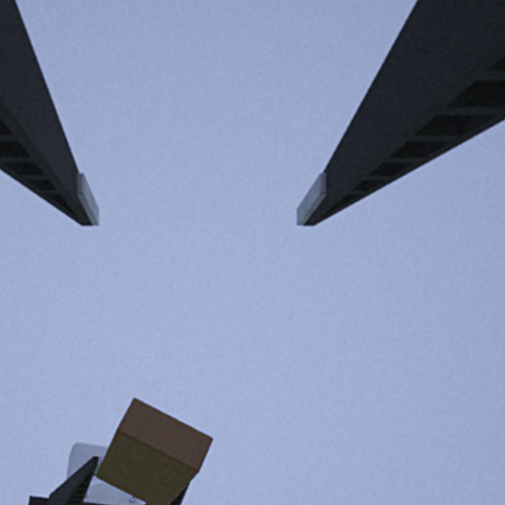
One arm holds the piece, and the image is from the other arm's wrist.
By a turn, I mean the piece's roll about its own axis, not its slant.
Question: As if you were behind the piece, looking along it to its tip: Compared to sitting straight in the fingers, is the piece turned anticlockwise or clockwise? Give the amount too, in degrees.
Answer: Anticlockwise, 21°
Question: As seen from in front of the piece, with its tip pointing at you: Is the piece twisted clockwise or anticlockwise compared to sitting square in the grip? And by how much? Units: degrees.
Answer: Clockwise, 21°
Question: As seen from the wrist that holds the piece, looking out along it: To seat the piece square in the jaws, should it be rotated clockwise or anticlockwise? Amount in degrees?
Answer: Clockwise, 21°
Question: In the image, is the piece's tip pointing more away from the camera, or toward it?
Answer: Toward
